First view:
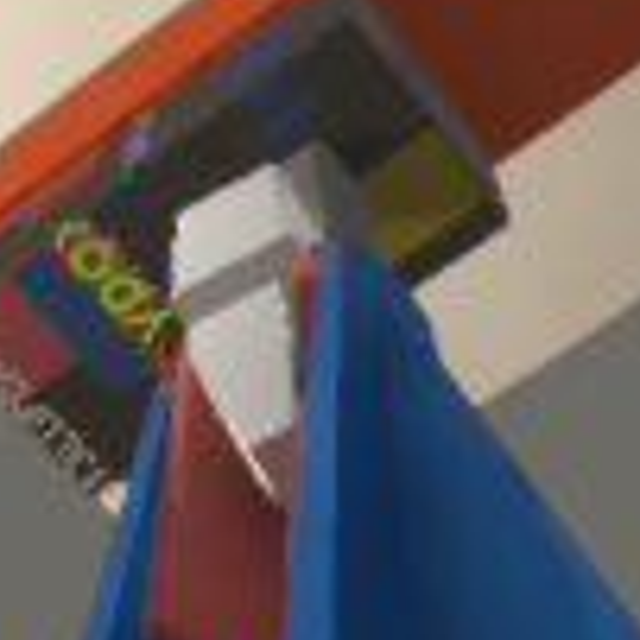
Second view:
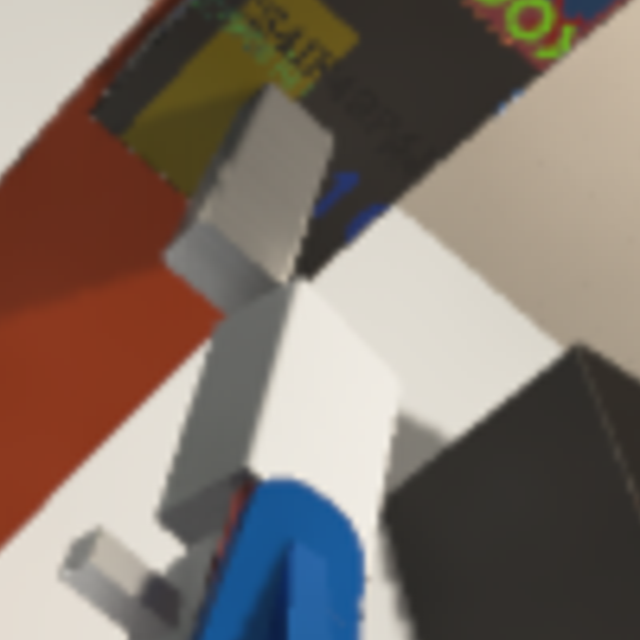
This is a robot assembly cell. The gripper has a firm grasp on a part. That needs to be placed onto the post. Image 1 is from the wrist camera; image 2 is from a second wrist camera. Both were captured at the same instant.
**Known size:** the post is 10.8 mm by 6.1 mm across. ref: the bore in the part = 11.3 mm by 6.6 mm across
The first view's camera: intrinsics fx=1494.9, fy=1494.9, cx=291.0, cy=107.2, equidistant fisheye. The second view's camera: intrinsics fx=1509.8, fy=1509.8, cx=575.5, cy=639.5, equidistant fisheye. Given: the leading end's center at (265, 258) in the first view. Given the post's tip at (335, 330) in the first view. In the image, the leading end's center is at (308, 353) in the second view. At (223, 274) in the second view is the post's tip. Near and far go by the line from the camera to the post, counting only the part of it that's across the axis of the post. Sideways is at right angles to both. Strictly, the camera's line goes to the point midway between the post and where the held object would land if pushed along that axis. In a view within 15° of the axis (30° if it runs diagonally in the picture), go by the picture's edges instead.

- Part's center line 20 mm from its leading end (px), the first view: (275, 327)
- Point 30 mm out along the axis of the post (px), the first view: (347, 509)
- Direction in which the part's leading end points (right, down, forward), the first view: [-0.06, -0.18, 0.98]
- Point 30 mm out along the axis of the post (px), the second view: (151, 457)
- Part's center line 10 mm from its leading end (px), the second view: (290, 426)
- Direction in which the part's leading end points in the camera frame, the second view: [0.03, -0.77, 0.64]
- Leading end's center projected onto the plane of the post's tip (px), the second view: (311, 345)
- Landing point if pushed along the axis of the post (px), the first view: (265, 251)
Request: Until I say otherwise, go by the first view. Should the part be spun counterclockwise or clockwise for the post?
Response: Counterclockwise
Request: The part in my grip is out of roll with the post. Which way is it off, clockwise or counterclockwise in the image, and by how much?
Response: Clockwise, by 10°.
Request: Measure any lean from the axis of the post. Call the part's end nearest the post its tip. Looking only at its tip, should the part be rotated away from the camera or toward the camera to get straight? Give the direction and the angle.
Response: Toward the camera, 9°
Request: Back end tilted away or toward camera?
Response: toward
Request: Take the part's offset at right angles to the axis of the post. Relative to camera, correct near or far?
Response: Far
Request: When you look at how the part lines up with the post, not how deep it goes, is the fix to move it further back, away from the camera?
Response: Yes
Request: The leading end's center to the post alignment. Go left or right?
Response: Right
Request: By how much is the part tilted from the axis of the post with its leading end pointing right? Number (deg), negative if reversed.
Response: -3
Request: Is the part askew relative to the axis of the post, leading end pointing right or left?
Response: Left
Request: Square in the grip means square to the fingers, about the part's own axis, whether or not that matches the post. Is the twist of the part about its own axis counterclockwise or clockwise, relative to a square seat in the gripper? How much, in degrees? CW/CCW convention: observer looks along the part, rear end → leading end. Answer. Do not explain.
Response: Clockwise, 15 degrees
